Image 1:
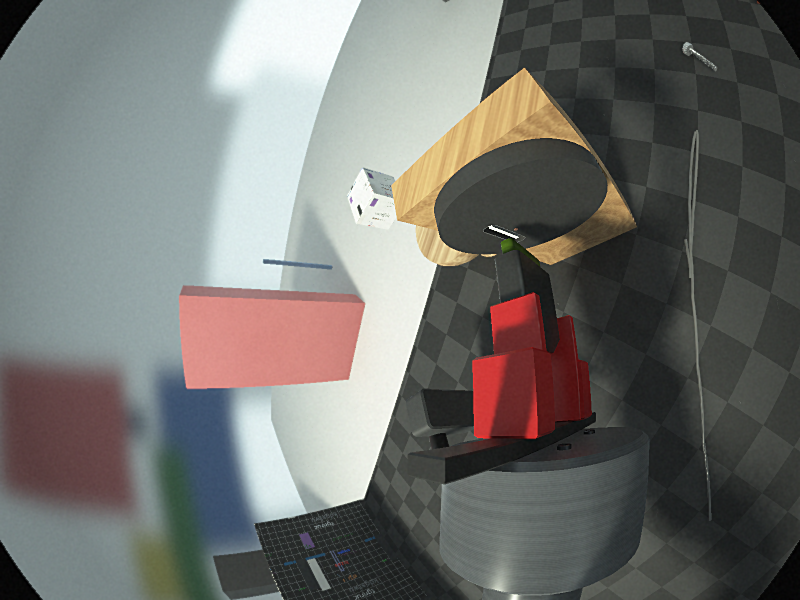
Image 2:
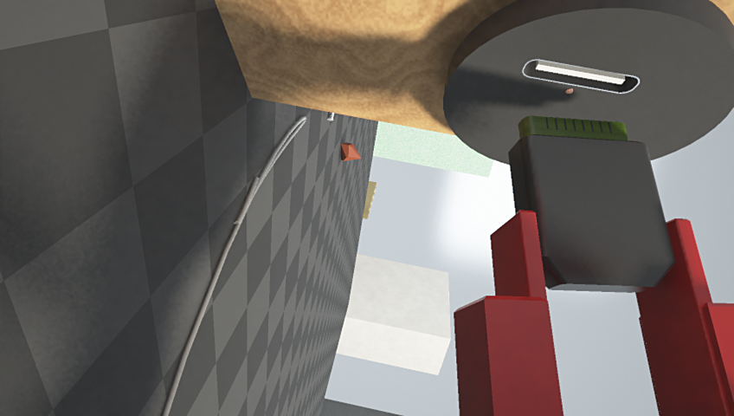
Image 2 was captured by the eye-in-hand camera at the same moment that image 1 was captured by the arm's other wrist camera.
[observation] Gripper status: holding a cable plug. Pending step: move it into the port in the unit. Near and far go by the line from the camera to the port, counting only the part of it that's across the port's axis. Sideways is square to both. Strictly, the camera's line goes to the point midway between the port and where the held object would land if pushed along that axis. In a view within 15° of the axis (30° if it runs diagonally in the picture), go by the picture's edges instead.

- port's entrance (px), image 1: (505, 234)
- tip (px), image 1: (521, 252)
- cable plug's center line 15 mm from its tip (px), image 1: (526, 281)
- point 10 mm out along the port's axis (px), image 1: (511, 252)
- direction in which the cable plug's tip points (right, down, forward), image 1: [0.01, -0.93, 0.36]
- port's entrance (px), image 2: (579, 76)
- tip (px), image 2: (571, 124)
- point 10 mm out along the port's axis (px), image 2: (578, 106)
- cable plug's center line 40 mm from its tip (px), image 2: (596, 262)
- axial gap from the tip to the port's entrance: 12.2 mm
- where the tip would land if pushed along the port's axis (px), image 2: (572, 89)
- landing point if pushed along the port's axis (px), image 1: (514, 229)

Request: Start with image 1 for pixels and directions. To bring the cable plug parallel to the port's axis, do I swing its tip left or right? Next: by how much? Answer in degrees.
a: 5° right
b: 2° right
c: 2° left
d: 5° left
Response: d

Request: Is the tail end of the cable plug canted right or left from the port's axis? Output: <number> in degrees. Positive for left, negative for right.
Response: 5

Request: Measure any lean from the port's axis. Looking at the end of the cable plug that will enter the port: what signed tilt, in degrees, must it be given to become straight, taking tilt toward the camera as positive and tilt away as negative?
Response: 9°

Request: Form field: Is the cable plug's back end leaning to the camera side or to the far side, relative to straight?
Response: The back end leans 9° to the camera side.

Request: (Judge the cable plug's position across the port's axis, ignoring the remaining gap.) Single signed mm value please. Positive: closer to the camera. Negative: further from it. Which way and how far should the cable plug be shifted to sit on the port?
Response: -3.2

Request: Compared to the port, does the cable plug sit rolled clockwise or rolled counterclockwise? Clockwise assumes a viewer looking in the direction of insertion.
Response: clockwise
